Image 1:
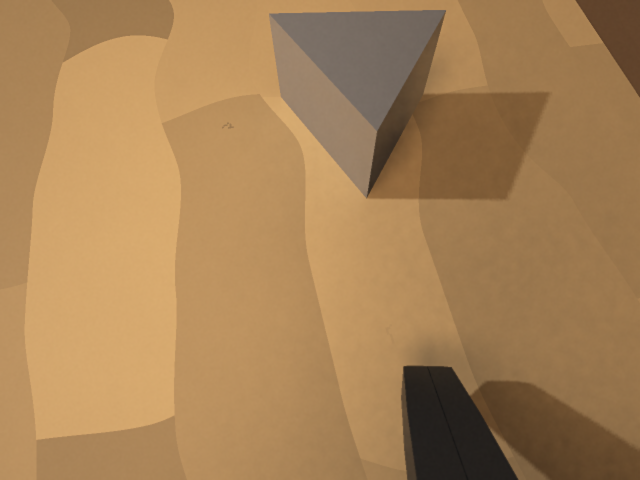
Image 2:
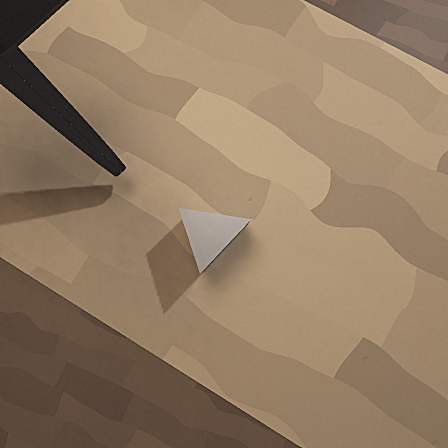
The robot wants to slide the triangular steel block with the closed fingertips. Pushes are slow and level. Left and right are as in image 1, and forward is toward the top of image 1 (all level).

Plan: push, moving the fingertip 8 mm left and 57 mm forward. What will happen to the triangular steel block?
It slides along with almost no turn.
